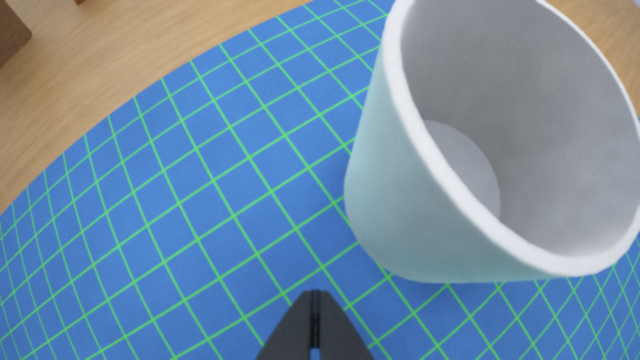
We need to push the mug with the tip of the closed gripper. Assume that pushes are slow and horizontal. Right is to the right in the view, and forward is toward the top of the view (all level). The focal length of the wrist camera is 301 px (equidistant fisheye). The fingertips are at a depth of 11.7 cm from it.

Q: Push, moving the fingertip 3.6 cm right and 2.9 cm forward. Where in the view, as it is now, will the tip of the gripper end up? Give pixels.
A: (399, 236)

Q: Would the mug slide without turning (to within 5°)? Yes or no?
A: Yes

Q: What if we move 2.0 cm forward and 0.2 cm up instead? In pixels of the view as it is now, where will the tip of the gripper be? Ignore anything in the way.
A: (315, 259)
